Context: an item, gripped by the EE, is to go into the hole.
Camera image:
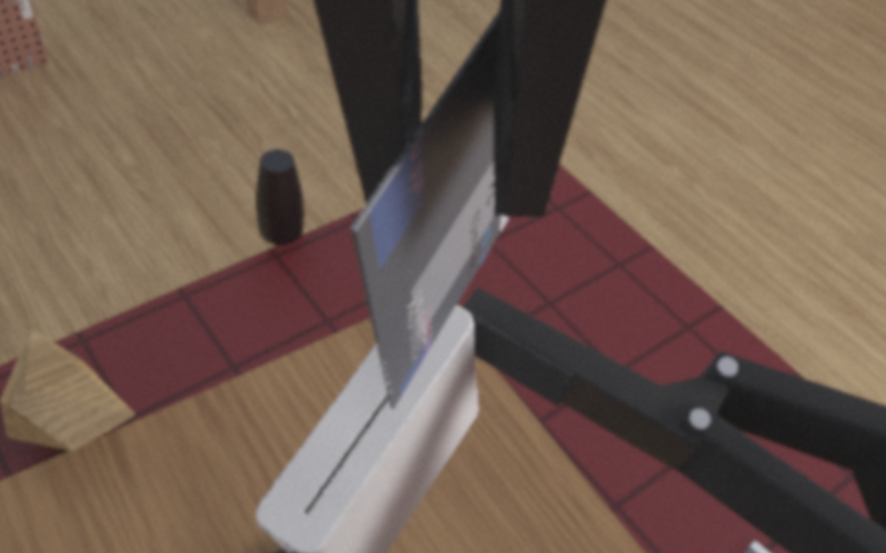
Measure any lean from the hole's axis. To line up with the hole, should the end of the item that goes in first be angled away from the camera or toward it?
toward
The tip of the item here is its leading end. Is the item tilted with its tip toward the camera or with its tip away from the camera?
It's tilted 4° with its tip away from the camera.
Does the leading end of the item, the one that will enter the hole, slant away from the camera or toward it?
away
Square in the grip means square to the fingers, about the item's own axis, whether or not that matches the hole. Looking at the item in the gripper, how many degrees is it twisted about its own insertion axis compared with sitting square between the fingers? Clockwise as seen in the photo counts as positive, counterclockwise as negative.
28°
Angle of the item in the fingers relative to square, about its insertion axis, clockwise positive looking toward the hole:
+28°
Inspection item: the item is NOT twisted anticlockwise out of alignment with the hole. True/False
False
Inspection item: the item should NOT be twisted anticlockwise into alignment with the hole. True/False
True
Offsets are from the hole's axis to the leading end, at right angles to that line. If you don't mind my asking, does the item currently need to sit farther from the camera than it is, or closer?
closer
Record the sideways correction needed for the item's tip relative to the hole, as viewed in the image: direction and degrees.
Right, 2°
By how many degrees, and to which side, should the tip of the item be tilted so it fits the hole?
2° to the right
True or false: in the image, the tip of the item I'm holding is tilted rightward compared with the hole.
False
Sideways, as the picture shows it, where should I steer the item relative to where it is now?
Further left
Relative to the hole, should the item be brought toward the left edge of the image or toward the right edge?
It should be brought toward the left edge.
